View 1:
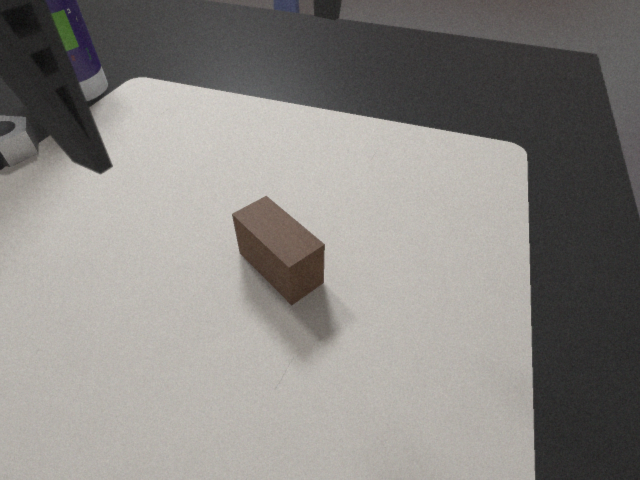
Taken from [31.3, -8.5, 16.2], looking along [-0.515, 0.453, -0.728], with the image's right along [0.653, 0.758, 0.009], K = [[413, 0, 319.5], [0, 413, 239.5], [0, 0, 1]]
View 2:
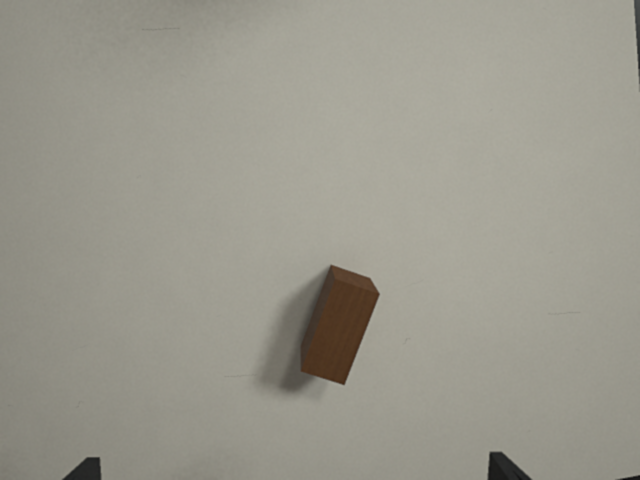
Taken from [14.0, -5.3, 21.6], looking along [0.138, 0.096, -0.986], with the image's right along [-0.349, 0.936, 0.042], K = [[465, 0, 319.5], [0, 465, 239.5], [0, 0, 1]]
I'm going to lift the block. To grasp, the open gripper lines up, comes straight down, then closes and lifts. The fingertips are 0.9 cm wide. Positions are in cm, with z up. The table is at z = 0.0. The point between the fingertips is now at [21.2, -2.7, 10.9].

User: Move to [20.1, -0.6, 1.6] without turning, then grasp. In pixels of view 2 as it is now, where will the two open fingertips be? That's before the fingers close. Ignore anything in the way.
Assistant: [241, 329] and [457, 329]

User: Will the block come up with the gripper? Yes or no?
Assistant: Yes

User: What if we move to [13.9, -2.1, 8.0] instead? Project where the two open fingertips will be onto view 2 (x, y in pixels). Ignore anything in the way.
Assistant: [234, 198] and [564, 202]

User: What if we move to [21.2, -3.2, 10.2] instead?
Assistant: [94, 449] and [461, 444]
